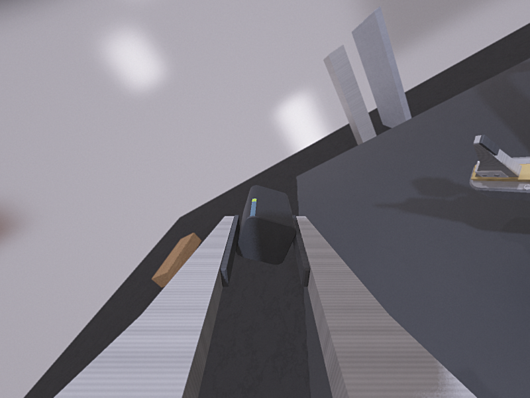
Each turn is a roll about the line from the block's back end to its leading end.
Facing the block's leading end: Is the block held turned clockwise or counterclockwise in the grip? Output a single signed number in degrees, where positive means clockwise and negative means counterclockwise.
-17
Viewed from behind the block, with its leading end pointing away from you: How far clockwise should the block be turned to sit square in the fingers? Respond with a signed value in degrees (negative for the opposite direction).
-17
